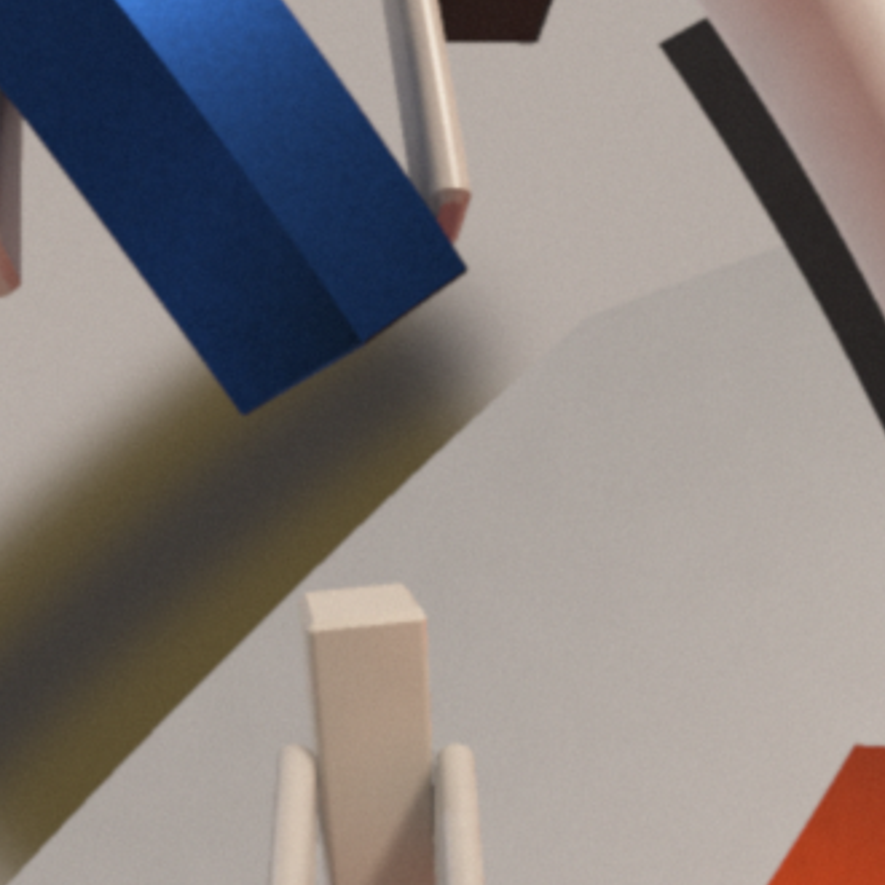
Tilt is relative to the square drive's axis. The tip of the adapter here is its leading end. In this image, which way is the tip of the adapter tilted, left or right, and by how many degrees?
Right, 29.4 degrees

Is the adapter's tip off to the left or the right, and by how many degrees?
The right, 29.4°

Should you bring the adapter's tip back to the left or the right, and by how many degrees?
The left, 29.4°

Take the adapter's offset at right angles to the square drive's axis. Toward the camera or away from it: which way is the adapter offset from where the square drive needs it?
Away

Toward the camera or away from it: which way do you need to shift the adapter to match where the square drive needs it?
Toward

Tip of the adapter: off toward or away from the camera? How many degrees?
Away, 3.3°

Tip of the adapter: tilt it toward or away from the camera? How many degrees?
Toward, 3.3°

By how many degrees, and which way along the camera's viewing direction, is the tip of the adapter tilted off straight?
3.3° away from the camera

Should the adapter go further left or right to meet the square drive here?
left

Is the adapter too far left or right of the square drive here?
right
